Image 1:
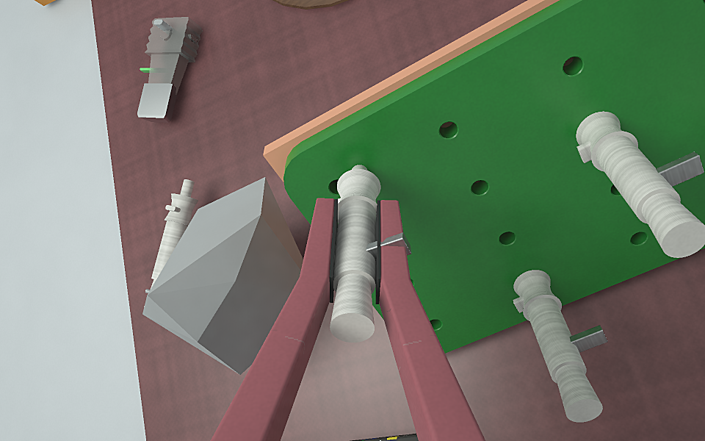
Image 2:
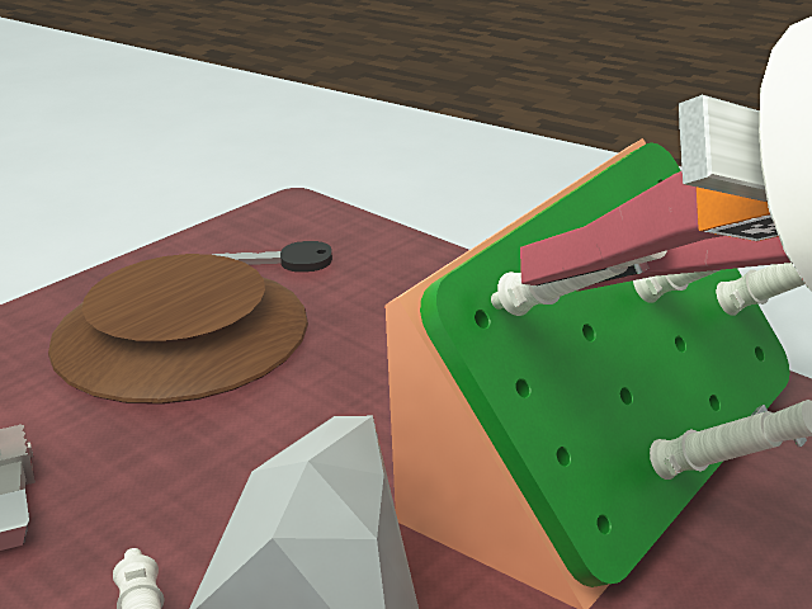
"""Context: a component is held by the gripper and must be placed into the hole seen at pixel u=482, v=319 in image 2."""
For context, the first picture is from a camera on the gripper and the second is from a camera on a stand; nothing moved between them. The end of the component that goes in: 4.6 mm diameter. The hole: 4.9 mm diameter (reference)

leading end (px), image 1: (359, 171)
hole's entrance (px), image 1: (337, 187)
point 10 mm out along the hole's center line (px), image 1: (338, 206)
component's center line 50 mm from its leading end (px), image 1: (353, 303)
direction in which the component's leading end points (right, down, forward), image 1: [0.04, -0.63, 0.77]
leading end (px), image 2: (497, 301)
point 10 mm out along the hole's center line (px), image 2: (507, 307)
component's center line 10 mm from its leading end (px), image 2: (521, 291)
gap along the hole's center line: 0.000 m
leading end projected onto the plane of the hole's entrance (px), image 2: (496, 301)
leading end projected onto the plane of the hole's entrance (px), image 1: (359, 170)

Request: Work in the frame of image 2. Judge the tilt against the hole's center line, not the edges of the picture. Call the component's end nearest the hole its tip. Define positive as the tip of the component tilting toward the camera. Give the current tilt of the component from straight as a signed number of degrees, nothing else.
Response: -5

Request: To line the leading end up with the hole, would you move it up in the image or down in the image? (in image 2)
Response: down

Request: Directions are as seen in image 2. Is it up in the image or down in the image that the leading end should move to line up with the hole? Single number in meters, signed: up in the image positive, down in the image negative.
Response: -0.003

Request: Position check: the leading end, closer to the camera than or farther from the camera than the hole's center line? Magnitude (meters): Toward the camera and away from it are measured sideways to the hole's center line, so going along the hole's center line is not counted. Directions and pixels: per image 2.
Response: farther, 0.008 m

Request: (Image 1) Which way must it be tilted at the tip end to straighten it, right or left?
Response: left
